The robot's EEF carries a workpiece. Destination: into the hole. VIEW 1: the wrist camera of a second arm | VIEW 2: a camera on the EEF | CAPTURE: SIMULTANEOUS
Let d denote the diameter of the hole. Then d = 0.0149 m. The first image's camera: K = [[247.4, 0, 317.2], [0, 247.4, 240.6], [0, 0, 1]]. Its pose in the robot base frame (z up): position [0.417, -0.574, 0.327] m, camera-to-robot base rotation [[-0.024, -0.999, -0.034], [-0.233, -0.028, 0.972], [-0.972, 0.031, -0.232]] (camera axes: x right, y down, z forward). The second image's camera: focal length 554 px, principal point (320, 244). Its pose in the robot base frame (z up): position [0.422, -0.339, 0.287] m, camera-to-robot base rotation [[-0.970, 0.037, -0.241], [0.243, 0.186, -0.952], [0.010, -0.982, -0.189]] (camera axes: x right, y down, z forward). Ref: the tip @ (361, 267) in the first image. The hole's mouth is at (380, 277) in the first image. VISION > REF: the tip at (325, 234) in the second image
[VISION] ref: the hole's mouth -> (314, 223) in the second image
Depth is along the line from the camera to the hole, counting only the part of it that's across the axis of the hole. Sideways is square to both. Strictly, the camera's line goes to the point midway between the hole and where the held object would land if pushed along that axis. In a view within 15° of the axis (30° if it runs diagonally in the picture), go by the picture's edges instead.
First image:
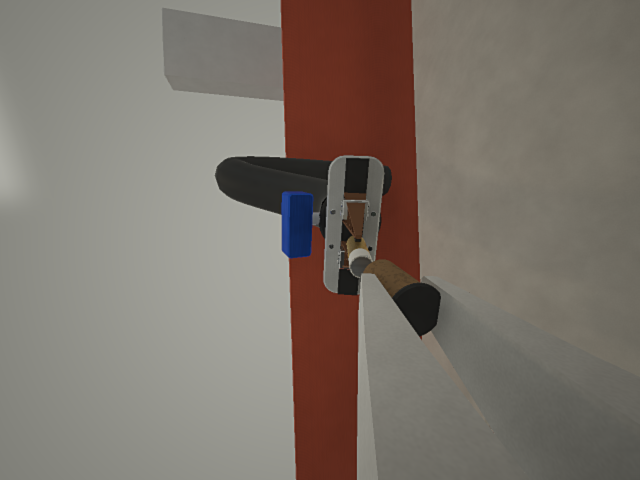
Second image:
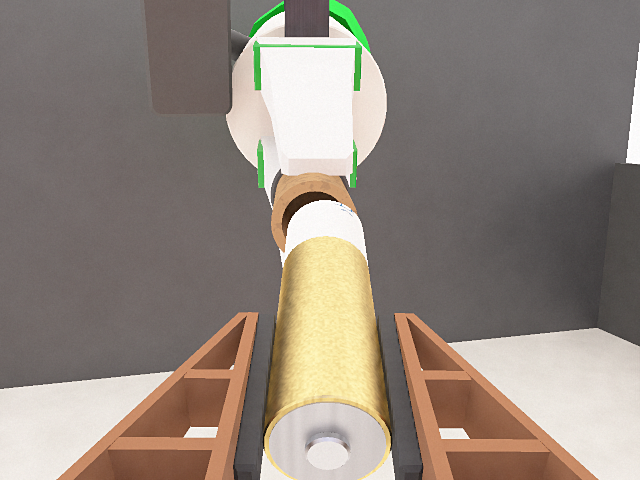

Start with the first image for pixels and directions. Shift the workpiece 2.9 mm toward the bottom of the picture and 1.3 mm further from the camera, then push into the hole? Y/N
No. That move goes the wrong way. Tilt the workpiece's tail end 11° toward the bottom of the picture and 8° nearer to the camera, pivoting on its tip. Move the workpiece 2.9 mm toward the top of the picture and 1.3 mm further from the camera. Then guide it straight in.
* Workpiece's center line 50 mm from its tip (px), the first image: (355, 243)
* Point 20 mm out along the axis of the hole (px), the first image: (366, 265)
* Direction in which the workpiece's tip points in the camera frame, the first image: [-0.08, 0.27, -0.96]
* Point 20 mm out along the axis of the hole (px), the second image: (318, 248)
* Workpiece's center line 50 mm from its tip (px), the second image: (327, 446)
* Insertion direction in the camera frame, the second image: [-0.05, -0.27, 0.96]
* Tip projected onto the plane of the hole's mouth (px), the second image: (320, 210)
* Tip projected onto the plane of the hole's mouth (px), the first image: (374, 280)
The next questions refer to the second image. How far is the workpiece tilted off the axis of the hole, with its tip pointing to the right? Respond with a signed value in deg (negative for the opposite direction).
3
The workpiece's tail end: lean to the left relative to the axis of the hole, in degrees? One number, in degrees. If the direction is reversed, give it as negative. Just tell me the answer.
3
